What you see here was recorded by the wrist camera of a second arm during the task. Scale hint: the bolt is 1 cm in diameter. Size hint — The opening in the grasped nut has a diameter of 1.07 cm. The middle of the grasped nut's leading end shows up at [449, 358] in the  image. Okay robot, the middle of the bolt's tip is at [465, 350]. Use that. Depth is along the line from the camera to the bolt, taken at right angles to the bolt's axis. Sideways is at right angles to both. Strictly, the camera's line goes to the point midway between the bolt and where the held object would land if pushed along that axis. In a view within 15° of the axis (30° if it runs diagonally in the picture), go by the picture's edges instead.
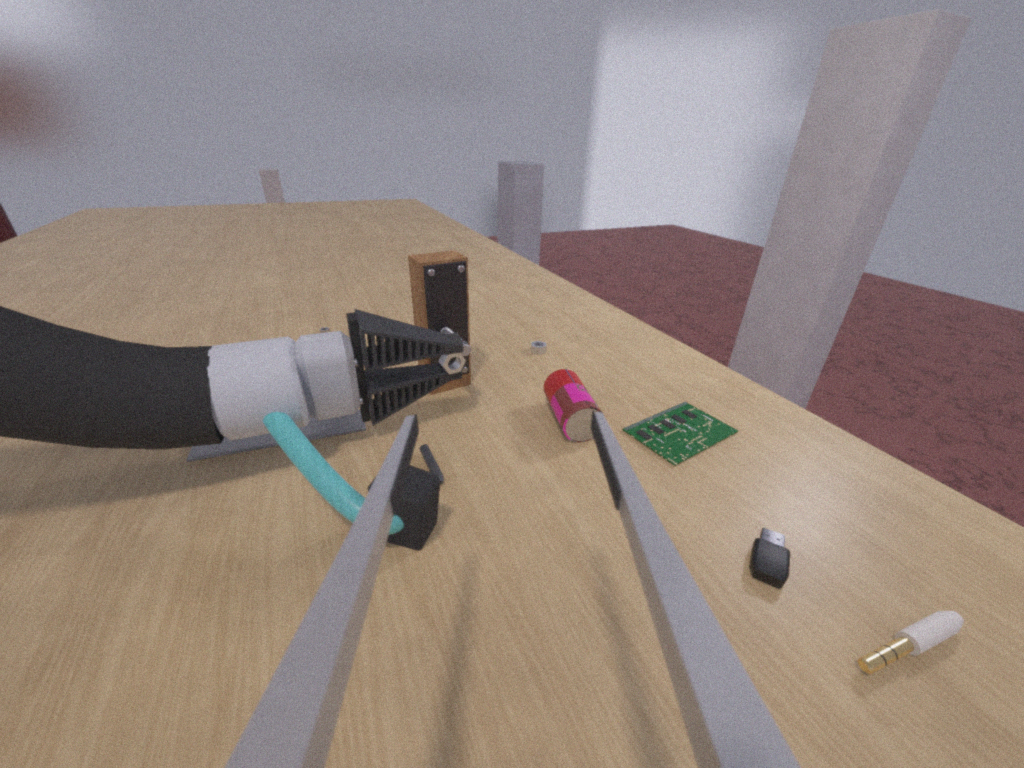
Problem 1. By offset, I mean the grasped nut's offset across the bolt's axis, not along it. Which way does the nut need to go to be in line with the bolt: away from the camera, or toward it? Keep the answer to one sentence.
It needs to go away from the camera.
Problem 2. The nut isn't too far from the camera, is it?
No, it isn't.
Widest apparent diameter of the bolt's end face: 12 px
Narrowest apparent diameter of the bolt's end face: 10 px
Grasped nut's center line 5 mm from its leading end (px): [452, 361]
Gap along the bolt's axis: 6 mm
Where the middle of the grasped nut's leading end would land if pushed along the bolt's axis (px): [446, 355]
